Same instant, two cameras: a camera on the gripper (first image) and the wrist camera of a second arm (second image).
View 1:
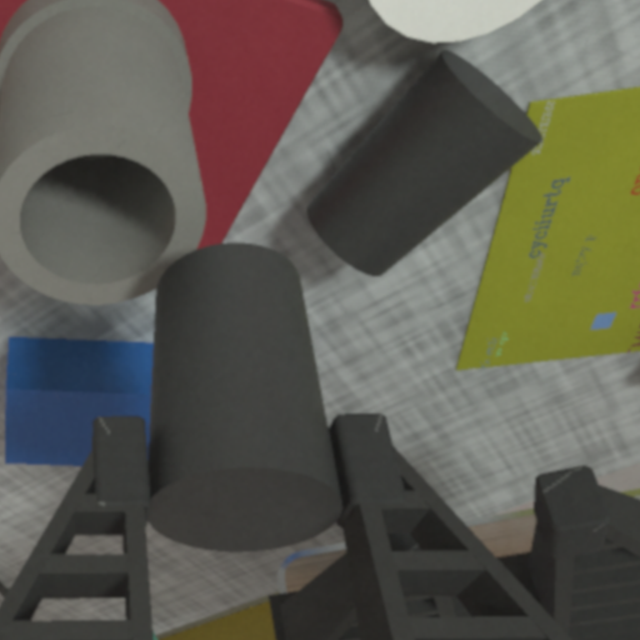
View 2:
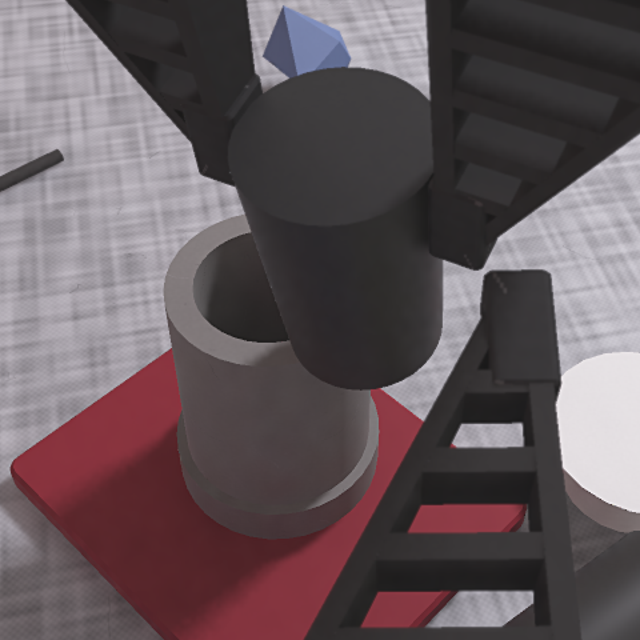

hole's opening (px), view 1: x=97, y=223
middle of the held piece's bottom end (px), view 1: x=227, y=293
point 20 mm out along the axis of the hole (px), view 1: x=101, y=302
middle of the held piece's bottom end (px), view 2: x=365, y=323
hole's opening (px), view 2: x=270, y=283
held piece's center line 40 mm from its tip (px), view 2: x=336, y=147
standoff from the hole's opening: 9.0 mm
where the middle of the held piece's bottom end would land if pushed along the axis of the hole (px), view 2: x=364, y=359
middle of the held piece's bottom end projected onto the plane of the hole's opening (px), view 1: x=220, y=259

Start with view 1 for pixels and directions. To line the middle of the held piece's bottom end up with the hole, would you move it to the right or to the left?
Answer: left

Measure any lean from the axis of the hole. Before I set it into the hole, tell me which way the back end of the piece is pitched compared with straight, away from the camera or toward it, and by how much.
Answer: Away from the camera by 8°

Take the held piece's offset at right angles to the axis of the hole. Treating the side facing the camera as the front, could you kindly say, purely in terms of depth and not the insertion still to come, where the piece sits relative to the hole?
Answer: Behind it

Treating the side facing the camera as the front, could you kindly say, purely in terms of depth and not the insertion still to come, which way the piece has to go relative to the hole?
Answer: Toward the front

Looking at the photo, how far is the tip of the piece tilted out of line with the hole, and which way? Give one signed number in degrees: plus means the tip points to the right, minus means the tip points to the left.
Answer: 5°

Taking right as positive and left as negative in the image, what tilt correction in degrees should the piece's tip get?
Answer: -5°

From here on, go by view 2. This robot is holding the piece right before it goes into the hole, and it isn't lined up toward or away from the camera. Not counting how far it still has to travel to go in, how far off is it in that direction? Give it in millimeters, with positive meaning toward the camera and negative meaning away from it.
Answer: +17.1 mm

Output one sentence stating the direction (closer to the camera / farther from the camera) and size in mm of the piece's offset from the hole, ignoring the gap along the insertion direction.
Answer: The piece is 17.1 mm closer to the camera.
